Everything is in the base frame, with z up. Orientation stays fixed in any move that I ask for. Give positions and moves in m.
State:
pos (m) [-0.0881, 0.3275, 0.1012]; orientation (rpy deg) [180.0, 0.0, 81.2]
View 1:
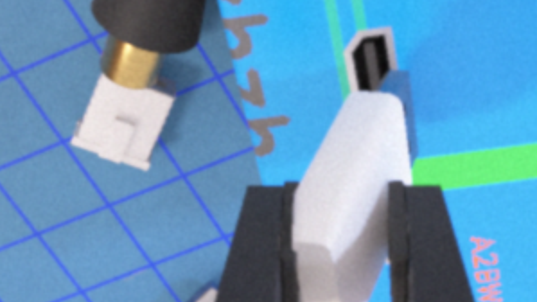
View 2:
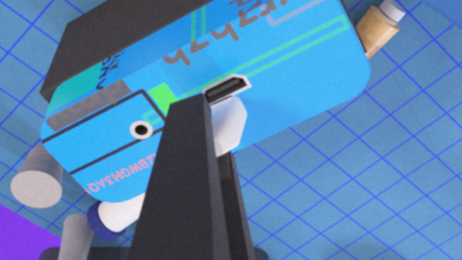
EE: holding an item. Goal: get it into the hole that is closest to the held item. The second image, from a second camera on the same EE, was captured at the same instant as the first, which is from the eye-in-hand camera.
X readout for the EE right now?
-0.0881 m
